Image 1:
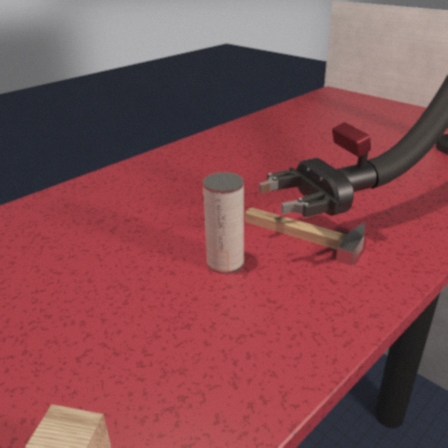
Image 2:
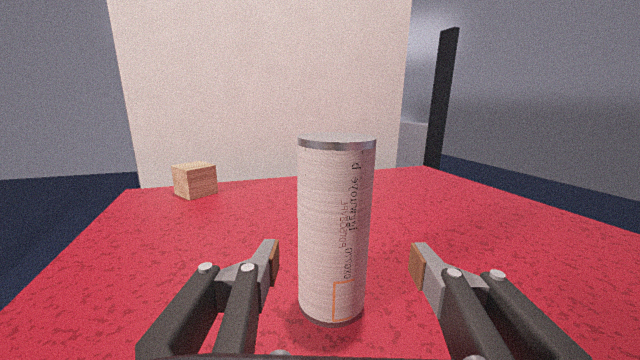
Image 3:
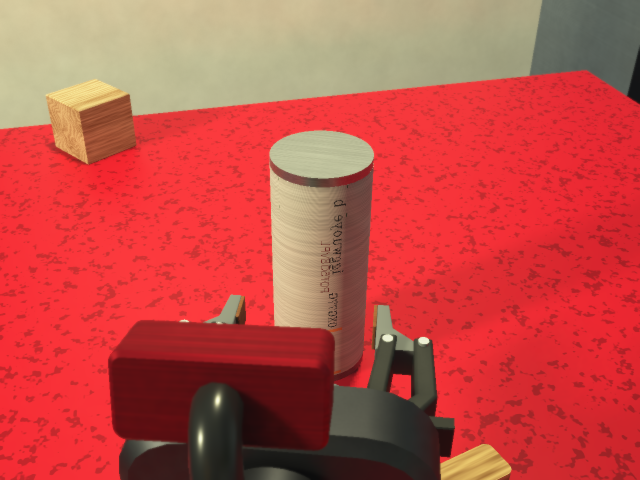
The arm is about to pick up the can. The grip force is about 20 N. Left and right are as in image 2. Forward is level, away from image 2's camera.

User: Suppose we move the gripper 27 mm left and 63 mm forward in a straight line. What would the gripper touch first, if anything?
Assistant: The can
